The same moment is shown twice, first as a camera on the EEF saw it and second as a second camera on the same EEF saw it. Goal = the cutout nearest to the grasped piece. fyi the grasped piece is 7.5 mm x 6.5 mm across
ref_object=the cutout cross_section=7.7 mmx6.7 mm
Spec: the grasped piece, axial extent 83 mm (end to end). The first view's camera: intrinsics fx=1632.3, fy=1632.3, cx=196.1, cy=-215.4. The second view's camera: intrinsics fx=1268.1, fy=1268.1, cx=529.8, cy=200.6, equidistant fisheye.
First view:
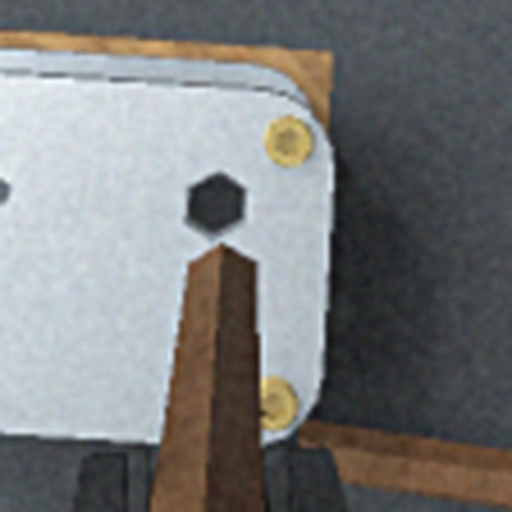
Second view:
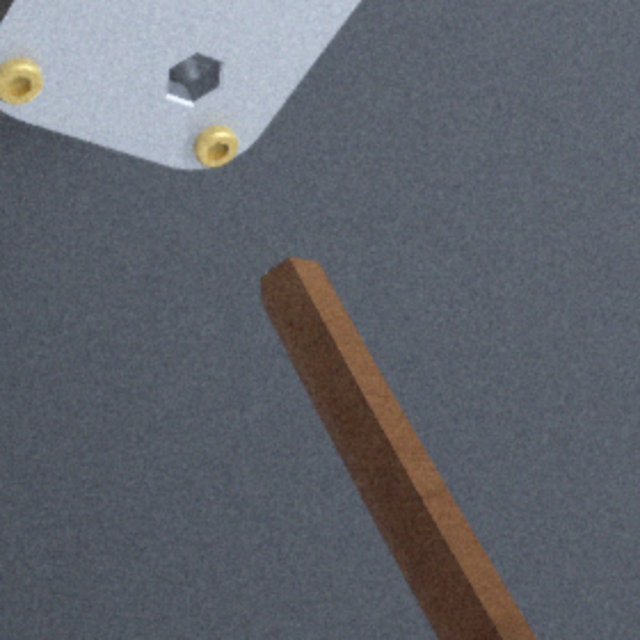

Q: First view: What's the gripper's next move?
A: Twist the grasped piece 5 deg clockwise, as seen from its rear end. Then guide it straight in.
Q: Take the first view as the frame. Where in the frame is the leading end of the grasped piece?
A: x=223, y=281
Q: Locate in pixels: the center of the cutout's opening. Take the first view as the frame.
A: x=217, y=207
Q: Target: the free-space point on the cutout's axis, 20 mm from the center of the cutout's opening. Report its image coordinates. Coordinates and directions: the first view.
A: x=220, y=245
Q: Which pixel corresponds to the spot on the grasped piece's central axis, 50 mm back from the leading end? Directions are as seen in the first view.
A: x=212, y=471
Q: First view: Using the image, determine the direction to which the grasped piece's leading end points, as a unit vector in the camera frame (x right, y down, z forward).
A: [0.03, 0.06, 1.00]
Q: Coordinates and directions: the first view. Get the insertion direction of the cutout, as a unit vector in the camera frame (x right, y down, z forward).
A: [0.00, 0.06, 1.00]
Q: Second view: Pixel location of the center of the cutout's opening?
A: x=195, y=80
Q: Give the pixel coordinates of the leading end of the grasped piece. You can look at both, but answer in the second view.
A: x=288, y=280
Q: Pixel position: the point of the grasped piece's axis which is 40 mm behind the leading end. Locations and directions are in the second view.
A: x=454, y=583
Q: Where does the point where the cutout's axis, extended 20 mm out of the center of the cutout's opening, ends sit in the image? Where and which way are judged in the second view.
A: x=242, y=183
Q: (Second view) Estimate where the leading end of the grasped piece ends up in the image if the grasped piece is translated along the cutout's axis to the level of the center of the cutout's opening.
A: x=195, y=80
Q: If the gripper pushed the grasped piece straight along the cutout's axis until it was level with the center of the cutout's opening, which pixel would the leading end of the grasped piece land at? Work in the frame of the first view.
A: x=216, y=207
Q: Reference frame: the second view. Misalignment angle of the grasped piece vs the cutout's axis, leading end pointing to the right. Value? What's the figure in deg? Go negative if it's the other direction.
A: -1
